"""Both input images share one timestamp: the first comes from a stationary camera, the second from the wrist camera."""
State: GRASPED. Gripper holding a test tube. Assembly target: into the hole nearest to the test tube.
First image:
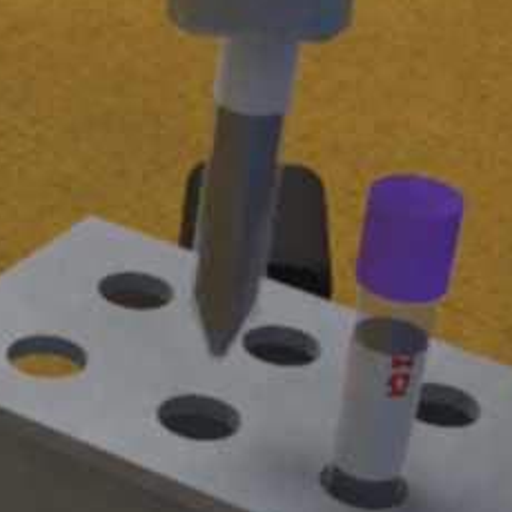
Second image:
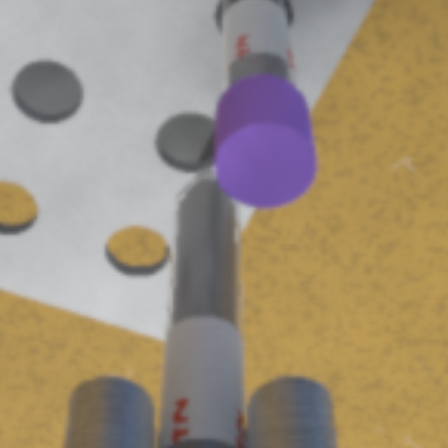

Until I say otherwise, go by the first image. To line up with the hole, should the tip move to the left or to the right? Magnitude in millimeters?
1.3 mm left
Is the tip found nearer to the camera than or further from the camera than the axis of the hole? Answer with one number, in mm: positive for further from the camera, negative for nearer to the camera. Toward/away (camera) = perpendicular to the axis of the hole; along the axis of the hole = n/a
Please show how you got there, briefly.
The first image: tip at [216, 357], hole at [199, 417]
The second image: tip at [207, 174], hole at [190, 143]
Let g be the gap along the axis, d the offset away from the first image's camera, and s the offset to the right in the first image
s ≈ 1.3 mm
In the first image it looks 8.2 mm out along the axis: 0.84 g + 0.54 d = 8.2
In the second image it looks 2.8 mm across the axis (right is positive): -1.0 d - 0.08 s = 2.8
Solving: g = 11.6 mm, d = -2.9 mm
Answer: -2.9
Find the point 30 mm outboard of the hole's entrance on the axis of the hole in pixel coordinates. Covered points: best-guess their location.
[224, 225]
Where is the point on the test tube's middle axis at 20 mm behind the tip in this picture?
[234, 226]
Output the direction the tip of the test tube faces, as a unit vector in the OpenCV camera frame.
[-0.07, 0.87, 0.49]
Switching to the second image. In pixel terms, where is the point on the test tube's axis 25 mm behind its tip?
[205, 277]
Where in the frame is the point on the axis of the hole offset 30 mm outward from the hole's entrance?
[185, 255]
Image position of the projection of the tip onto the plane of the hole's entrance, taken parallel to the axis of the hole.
[208, 136]
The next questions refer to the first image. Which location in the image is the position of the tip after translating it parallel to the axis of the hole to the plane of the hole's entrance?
[206, 430]
